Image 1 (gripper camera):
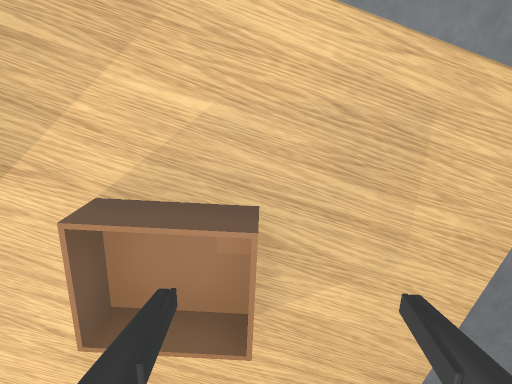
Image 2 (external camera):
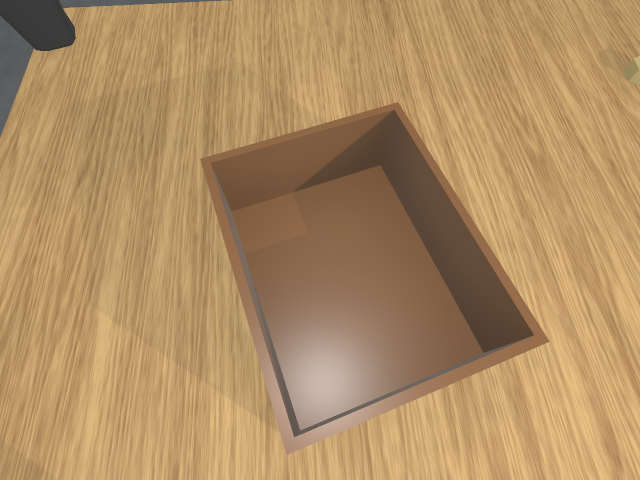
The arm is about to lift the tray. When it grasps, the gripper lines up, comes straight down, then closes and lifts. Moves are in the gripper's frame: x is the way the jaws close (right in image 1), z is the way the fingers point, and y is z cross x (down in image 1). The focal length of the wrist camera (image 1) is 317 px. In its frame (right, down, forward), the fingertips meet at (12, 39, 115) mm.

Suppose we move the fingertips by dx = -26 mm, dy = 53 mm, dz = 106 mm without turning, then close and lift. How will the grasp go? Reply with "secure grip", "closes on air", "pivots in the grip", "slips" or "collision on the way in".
secure grip
